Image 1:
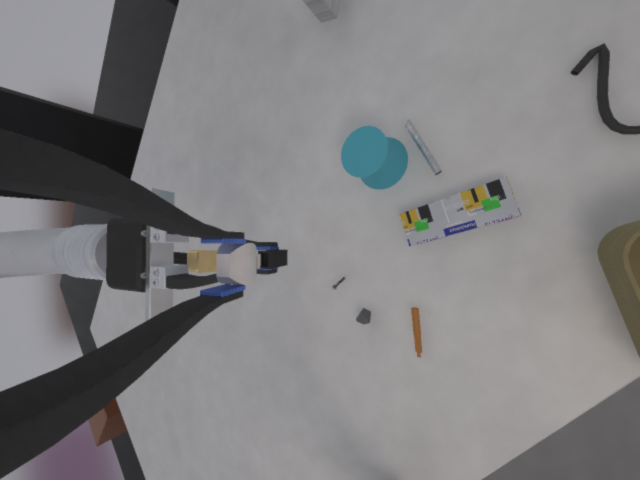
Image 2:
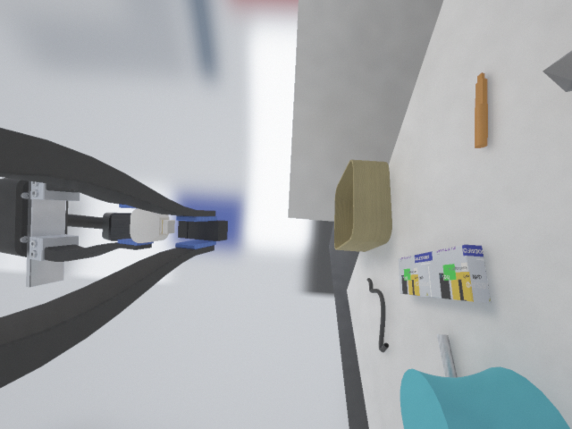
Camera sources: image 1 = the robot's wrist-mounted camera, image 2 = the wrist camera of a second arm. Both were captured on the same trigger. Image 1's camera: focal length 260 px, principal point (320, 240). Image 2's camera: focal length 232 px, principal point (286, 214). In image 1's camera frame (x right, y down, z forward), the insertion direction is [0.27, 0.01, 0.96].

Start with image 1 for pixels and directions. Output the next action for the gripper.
It's lined up and straight, so push it straight in.
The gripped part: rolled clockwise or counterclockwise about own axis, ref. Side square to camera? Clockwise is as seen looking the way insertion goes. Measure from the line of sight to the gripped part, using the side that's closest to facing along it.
clockwise
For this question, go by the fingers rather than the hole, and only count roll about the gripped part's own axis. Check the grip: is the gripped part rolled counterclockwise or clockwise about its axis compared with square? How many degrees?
0.0°
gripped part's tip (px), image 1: (256, 260)
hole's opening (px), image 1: (263, 259)
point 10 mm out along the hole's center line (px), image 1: (255, 260)
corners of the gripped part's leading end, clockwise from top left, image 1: (251, 254), (260, 254), (260, 267), (251, 267)
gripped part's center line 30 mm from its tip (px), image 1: (224, 265)
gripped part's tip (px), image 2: (171, 226)
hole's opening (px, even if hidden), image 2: (183, 227)
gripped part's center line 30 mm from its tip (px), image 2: (136, 224)
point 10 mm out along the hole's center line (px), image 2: (170, 226)
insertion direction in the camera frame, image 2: [0.94, 0.04, -0.35]
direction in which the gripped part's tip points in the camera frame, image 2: [0.94, 0.04, -0.35]
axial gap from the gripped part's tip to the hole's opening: 9.7 mm
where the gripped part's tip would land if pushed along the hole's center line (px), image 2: (183, 227)
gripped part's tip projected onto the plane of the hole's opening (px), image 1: (263, 259)
